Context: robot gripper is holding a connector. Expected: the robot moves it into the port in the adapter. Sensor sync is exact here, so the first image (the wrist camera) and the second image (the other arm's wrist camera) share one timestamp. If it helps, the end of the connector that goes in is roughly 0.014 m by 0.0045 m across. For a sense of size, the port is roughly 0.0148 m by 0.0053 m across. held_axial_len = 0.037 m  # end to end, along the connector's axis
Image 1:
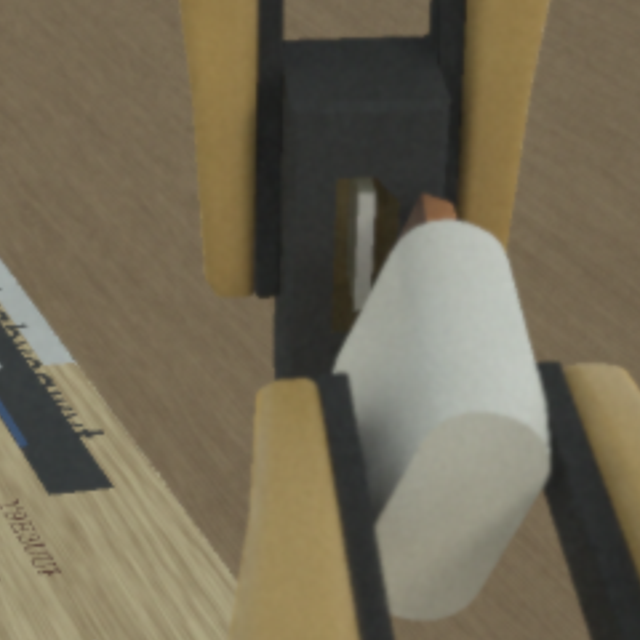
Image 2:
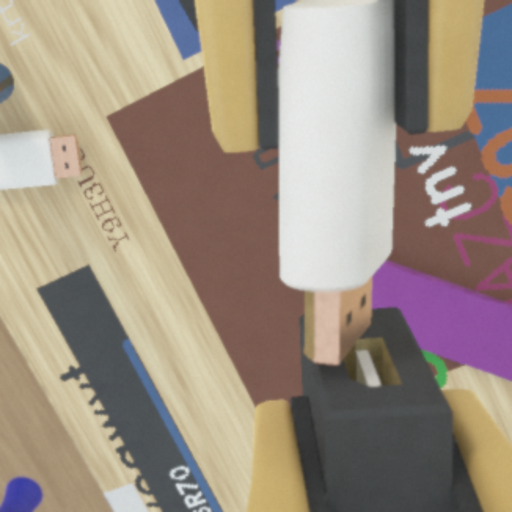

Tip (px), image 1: (410, 270)
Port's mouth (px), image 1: (365, 256)
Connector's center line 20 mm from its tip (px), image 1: (429, 390)
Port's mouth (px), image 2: (368, 361)
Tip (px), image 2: (336, 343)
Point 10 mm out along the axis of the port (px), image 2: (366, 278)
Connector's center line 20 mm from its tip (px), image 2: (338, 169)
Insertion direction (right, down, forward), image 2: [0.11, 0.92, 0.38]
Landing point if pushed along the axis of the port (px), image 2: (336, 362)
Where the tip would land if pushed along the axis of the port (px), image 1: (407, 258)

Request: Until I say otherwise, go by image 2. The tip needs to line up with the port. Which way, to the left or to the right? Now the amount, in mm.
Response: Right, 3.6 mm

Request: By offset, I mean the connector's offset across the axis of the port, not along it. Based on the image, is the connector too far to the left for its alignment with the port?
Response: Yes

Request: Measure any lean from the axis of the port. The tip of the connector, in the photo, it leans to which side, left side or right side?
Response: left

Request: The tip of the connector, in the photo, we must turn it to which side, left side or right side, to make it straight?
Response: right

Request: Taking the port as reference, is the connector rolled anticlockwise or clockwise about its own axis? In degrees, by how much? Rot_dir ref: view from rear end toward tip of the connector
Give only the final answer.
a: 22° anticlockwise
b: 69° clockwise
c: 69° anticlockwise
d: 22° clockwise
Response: d

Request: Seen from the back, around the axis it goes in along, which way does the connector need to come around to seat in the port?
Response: Counterclockwise
